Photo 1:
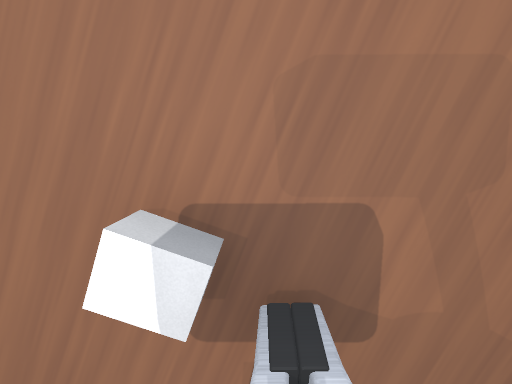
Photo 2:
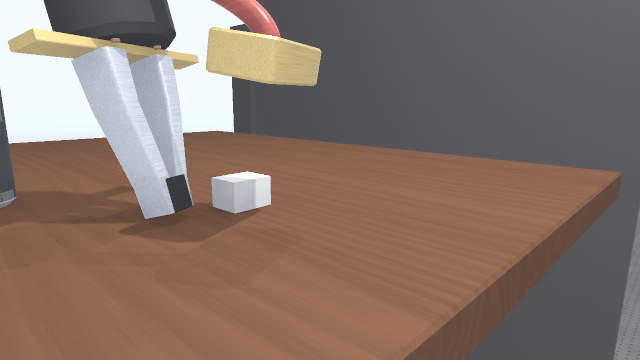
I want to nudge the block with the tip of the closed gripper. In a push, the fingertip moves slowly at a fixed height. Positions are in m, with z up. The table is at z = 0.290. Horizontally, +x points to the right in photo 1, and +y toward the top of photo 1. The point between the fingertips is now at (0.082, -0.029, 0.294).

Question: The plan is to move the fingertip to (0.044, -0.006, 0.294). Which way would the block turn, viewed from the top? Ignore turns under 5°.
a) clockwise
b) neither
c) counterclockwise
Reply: b

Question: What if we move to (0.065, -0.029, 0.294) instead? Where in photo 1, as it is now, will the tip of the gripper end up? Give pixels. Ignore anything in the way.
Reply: (246, 326)

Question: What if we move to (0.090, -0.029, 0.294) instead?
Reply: (309, 326)
